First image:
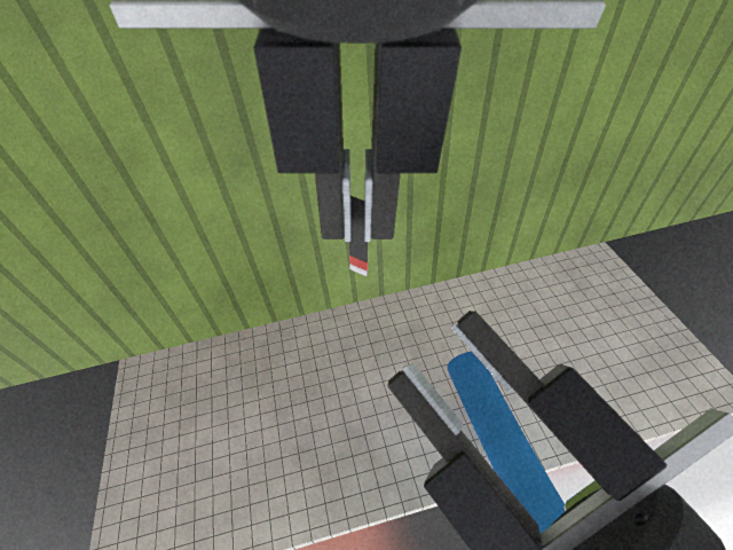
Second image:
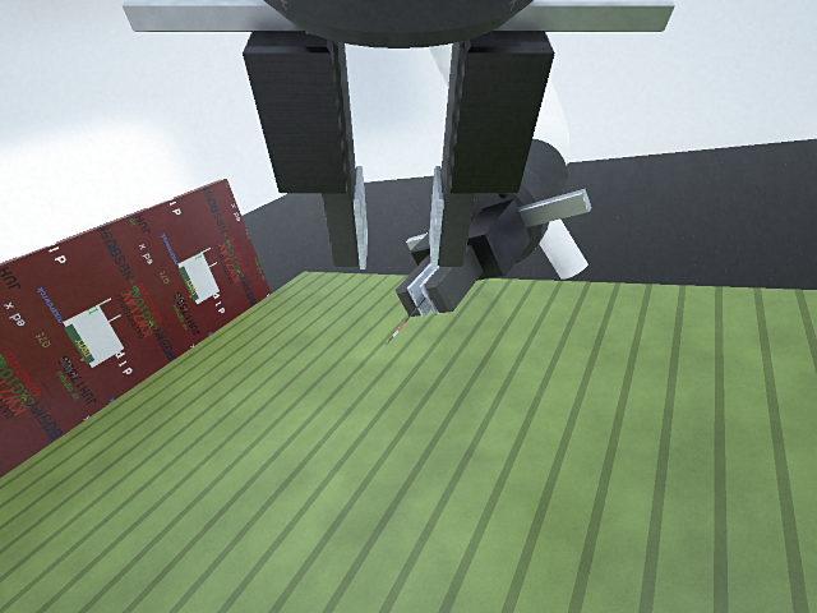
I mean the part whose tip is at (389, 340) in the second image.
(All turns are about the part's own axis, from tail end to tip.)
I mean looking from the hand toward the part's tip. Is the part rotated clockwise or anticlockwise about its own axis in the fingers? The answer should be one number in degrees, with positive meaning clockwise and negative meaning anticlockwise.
+29
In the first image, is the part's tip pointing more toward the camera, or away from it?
Away
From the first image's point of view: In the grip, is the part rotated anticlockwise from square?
No
